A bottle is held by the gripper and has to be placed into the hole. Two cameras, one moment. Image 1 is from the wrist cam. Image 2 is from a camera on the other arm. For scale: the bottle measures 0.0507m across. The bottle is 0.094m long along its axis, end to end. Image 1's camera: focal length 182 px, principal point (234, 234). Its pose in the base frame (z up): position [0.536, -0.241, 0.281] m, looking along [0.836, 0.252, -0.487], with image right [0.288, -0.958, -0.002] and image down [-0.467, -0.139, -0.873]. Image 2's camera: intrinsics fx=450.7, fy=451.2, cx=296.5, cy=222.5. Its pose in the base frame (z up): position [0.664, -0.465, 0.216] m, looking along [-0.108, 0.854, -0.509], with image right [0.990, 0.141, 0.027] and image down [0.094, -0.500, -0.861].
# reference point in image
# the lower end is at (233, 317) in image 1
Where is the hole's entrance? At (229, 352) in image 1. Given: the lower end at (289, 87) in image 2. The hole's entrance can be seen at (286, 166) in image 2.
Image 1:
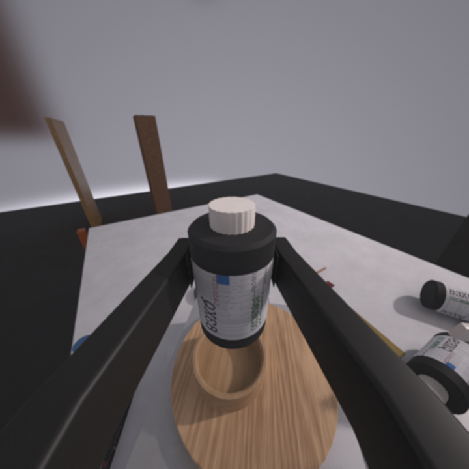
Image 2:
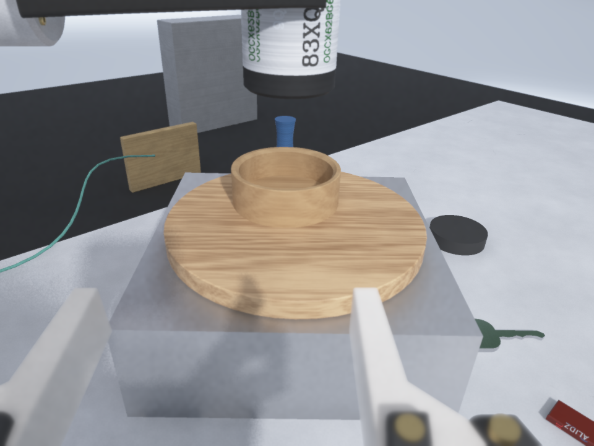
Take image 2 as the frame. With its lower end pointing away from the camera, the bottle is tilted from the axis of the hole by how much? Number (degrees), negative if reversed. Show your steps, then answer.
If it were straight, the bottle would be seen about 76° from end-on
It's seen about 76° from end-on
Its upper end leans 76 - 76 = 0°
Answer: 0
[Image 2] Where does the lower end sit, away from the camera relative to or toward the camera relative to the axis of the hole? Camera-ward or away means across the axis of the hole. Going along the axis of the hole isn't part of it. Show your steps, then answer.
Image 2: lower end at (289, 87), hole at (286, 166)
Image 1: lower end at (233, 317), hole at (229, 352)
Let g be the gap along the axis, d the offset away from image 2's camera, and s the offset to the right in image 2
s ≈ 1.0 mm
In image 2 it looks 43.7 mm out along the axis: 0.92 g + 0.4 d = 43.7
In image 1 it looks 3.5 mm across the axis (right is positive): -0.98 d + 0.19 s = 3.5
Solving: g = 49.0 mm, d = -3.4 mm
Answer: toward
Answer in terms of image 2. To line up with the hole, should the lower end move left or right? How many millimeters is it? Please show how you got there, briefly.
Lower end at (289, 87), hole at (286, 166)
Gap along the axis ≈ 49.1 mm
Pushed straight in, it lands at (287, 168)
Its miss has a component of 1.6 px right
Scale that way ≈ 1.62 px/mm
Offset = 1.6 / 1.62 = 1.0 mm
Answer: 1.0 mm left
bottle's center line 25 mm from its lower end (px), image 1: (232, 295)
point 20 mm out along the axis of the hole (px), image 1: (229, 339)
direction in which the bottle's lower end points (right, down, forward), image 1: [0.00, 0.87, 0.49]
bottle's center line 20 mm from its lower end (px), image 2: (289, 50)
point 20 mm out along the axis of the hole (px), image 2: (286, 135)
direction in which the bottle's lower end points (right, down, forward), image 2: [-0.03, 0.86, 0.51]
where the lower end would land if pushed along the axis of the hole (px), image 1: (233, 352)
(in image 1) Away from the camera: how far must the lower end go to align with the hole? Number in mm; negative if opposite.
-0.4
